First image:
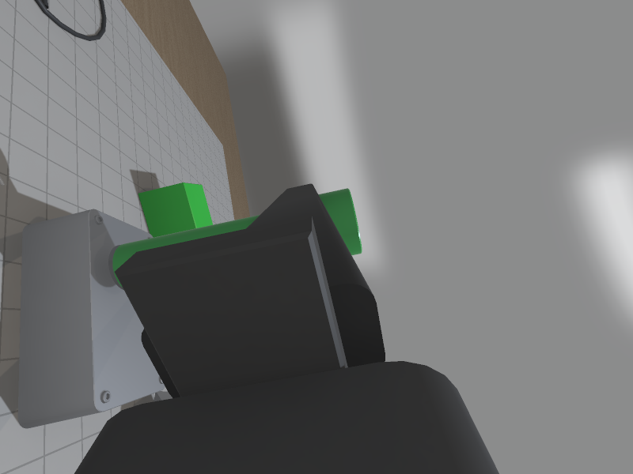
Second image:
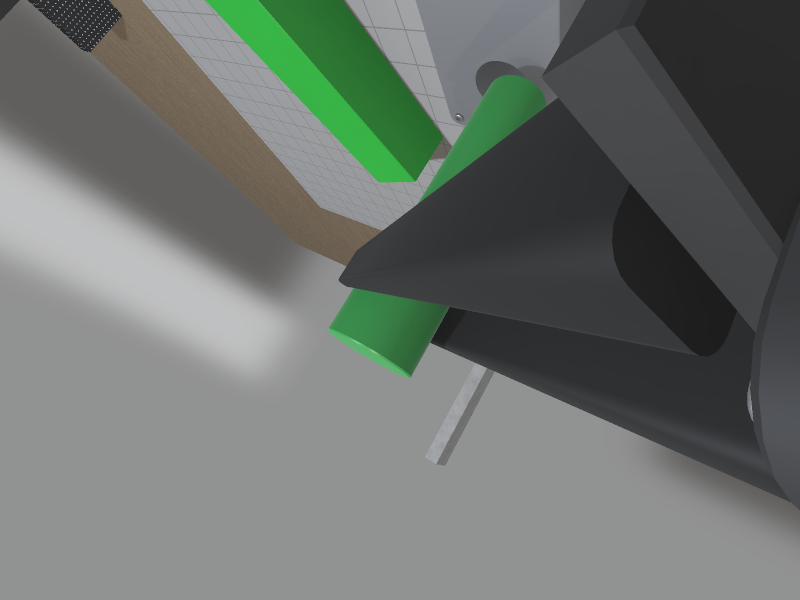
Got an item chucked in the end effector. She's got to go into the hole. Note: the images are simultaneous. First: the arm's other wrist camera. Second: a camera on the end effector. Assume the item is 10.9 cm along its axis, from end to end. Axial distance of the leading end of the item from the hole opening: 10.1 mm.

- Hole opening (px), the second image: [502, 87]
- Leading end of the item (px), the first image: [130, 267]
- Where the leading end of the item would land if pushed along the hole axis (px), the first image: [109, 272]
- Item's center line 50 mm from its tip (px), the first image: [230, 246]
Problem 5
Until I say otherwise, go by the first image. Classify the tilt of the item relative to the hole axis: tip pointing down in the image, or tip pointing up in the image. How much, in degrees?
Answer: Up, 1.5°
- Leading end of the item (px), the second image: [516, 102]
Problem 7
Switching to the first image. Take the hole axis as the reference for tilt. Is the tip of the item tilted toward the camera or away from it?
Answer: away
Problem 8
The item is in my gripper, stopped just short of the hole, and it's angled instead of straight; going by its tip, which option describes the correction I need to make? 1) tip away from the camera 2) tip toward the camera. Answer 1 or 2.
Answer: 2
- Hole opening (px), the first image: [124, 267]
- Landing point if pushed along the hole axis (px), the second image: [528, 82]
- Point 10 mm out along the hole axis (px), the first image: [143, 263]
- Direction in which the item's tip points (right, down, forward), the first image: [-0.98, 0.20, 0.07]
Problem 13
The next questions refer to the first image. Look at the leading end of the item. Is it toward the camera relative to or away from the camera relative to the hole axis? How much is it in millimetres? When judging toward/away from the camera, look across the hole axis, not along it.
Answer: Toward, 12 mm
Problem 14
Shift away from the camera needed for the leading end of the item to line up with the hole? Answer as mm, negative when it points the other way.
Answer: 12
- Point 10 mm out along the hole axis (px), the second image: [491, 106]
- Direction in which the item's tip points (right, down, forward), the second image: [0.49, -0.84, 0.23]
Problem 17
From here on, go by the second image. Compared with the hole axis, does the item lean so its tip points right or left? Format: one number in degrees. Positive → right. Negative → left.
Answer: -0.3
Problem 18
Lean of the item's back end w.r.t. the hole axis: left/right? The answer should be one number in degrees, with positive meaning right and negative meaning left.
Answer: 0.3
